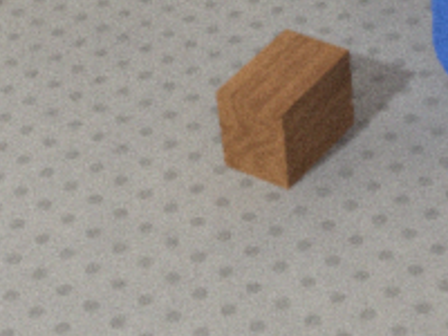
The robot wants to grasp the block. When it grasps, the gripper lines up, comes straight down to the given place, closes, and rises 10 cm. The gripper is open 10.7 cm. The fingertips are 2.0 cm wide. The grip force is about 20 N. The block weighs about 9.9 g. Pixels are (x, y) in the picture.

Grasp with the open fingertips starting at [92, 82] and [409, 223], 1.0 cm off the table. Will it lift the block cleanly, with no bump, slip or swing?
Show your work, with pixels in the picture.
Way in: clear.
The fingers overlap it by 1.5 cm from their tips.
Width at the pads: 2.0 cm
Once gripped, the pads press on it head-on.
Weight: about 9.9 g
Center of mass: [287, 108], 1.4 cm horizontally from the middle of where it's gripped
The pads can hold that.
Answer: Yes
